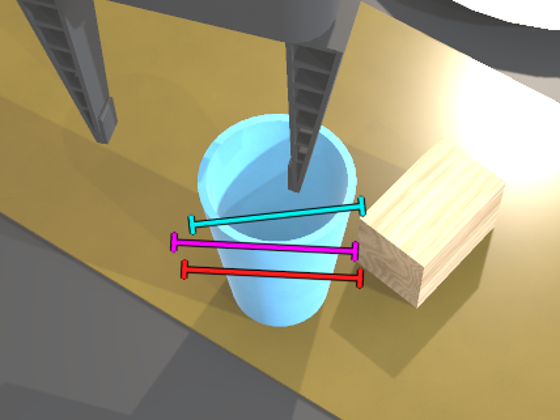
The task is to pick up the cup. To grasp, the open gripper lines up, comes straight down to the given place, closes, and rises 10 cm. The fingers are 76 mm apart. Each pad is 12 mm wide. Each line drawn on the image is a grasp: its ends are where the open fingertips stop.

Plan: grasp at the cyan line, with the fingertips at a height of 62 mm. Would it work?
Yes
